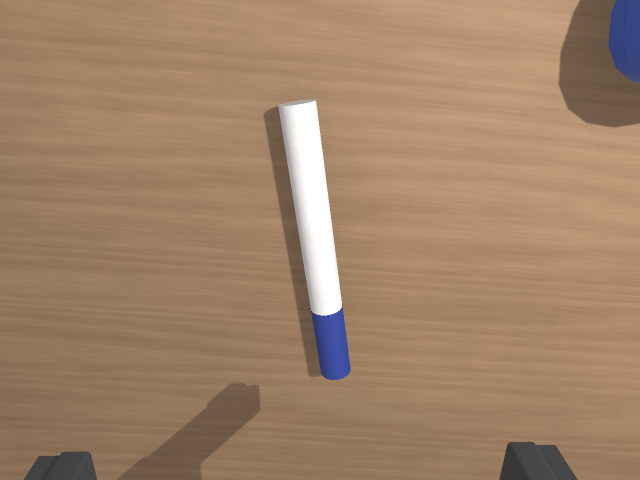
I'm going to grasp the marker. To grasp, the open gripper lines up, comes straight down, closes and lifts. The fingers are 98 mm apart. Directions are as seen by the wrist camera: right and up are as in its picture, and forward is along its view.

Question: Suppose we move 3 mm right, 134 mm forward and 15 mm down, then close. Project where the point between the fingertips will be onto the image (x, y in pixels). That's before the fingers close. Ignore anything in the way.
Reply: (317, 372)

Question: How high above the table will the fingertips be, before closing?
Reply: 8 mm

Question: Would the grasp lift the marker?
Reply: Yes.
